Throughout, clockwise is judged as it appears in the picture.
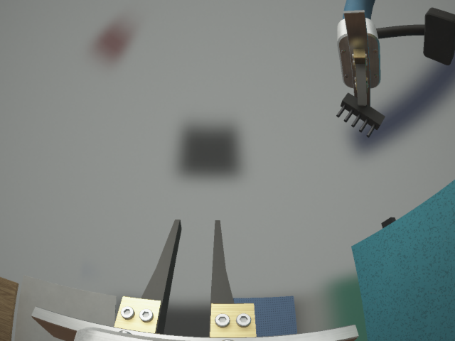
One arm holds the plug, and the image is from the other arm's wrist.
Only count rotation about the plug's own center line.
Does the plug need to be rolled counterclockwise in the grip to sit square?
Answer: yes
